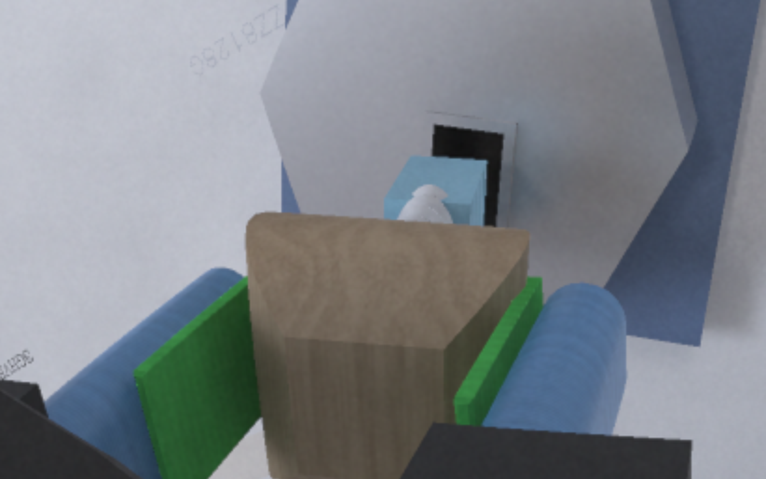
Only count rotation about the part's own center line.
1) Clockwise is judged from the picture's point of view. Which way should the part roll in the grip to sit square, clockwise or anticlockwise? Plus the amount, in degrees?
anticlockwise, 6°
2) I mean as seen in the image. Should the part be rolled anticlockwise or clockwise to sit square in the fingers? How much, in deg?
anticlockwise, 6°
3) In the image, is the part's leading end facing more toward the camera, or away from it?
away
